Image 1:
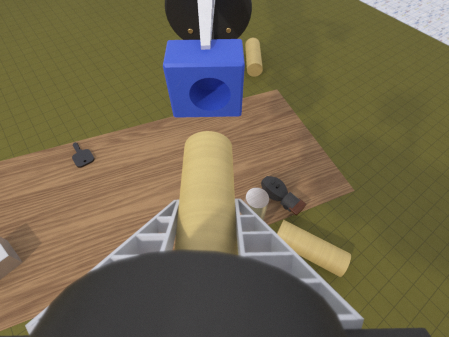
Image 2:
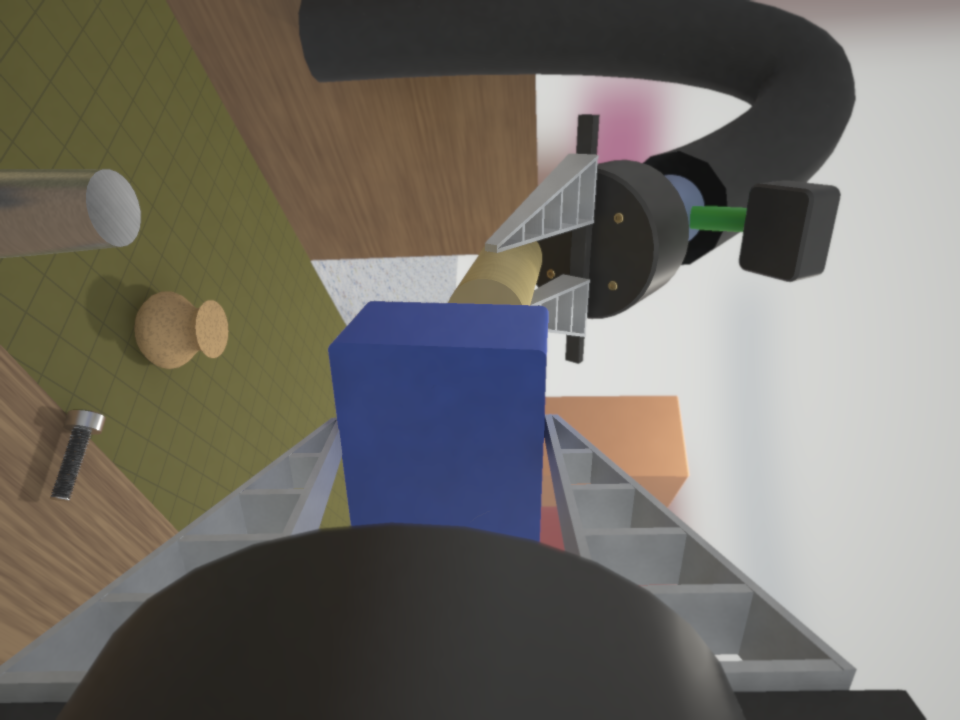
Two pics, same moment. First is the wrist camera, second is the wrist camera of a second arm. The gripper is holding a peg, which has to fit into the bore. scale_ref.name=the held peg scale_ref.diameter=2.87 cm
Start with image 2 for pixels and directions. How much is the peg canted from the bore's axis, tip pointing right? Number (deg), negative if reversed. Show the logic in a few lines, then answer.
Tip at [484, 317]
50 mm back along its center line: [503, 276]
If it were straight, that would be at [497, 276]
The difference has a component of 5.7 px right
At about 2.3 px/mm, that's 5.7 / 2.3 = 2.5 mm
Its back end leans asin(2.5 / 50) = 3° that way, so its tip points left
=> -3
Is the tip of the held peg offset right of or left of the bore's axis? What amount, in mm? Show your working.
Tip at [484, 317], bore at [454, 382]
Gap along the axis ≈ 51.7 mm
Pushed straight in, it lands at [464, 383]
Its miss has a component of 9.3 px right
Scale that way ≈ 3.6 px/mm
Offset = 9.3 / 3.6 = 2.6 mm
=> right, 2.6 mm
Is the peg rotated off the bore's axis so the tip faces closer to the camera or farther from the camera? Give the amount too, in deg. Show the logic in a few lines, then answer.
Tip at [484, 317]
50 mm back along its center line: [503, 276]
If it were straight, that would be at [497, 276]
The difference has a component of 2.0 px closer to the camera
At about 2.22 px/mm, that's 2.0 / 2.22 = 0.9 mm
Its back end leans asin(0.9 / 50) = 1° that way, so its tip points farther from the camera
=> farther, 1 deg
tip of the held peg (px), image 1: [208, 148]
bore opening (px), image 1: [210, 95]
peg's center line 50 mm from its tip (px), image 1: [206, 224]
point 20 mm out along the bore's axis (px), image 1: [209, 114]
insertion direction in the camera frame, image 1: [-0.02, -0.81, 0.58]
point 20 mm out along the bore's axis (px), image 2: [465, 352]
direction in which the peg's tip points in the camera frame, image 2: [-0.17, 0.41, -0.90]
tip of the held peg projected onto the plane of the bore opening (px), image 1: [209, 92]
